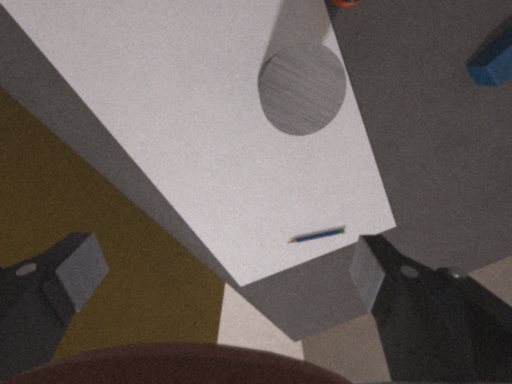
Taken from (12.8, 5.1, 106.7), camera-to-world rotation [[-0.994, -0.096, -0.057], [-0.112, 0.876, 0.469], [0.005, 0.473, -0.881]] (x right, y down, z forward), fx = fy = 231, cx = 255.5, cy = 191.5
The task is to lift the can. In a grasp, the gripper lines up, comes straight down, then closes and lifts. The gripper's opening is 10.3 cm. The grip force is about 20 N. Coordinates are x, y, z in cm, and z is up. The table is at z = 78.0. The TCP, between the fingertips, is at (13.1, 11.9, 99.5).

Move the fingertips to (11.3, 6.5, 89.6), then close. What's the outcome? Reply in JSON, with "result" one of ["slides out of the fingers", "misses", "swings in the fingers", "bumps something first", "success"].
{"result": "success"}

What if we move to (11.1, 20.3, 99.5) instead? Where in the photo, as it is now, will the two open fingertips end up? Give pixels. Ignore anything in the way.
(166, 363) and (342, 363)

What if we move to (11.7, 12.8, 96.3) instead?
(166, 225) and (350, 226)

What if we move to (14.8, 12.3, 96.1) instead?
(108, 211) and (297, 213)

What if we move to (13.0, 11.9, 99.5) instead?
(105, 252) and (356, 254)
